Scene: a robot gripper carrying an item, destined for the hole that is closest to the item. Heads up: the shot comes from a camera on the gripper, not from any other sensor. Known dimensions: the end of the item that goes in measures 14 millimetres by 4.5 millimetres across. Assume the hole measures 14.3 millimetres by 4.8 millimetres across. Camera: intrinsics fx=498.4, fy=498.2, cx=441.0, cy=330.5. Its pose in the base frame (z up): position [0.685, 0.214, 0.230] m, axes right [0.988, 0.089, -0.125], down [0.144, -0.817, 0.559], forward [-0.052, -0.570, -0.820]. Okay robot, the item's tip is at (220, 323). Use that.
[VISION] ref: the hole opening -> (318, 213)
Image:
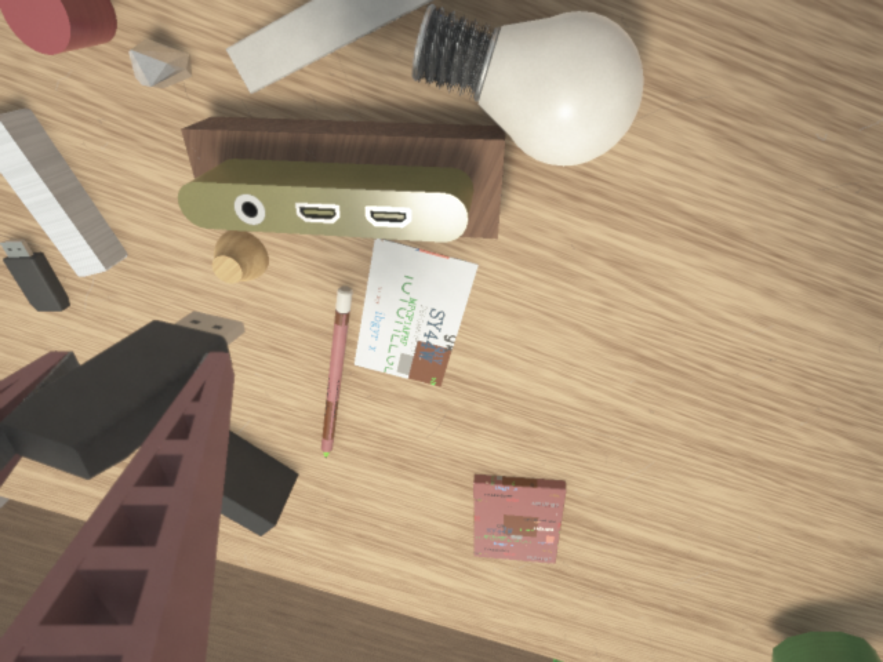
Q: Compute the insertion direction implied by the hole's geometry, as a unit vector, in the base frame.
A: [0.00, 0.00, -1.00]
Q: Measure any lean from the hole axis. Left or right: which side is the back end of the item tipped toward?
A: Left
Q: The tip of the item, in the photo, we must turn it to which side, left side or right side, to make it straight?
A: left
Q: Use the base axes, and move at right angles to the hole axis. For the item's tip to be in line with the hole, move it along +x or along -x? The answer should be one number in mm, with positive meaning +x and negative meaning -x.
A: -3.4
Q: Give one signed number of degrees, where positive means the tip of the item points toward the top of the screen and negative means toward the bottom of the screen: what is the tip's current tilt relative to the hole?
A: -2
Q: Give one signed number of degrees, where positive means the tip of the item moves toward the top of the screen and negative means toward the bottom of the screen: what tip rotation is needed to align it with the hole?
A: 2
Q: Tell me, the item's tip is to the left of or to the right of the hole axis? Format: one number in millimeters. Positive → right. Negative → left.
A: 3.7
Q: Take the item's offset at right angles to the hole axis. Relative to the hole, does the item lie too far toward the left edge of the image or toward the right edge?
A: It lies too far toward the right edge.
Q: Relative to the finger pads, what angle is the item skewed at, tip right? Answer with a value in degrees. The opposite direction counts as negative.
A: 20
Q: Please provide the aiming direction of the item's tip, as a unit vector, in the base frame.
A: [0.20, -0.02, -0.98]
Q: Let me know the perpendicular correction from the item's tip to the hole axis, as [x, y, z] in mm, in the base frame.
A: [-3.4, -3.5, 0.0]
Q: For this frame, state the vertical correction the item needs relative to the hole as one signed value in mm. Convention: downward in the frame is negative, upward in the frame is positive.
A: -3.2 mm
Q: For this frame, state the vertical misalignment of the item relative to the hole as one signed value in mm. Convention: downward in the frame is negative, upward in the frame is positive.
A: +3.2 mm
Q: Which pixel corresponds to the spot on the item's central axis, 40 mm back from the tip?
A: (66, 435)
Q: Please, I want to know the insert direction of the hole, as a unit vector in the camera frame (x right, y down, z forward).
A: [0.12, -0.56, 0.82]
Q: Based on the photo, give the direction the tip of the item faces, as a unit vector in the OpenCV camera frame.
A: [0.32, -0.50, 0.80]
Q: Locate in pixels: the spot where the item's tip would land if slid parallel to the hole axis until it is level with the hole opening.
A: (326, 205)
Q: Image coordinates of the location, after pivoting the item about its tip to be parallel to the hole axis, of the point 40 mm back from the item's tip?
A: (108, 449)
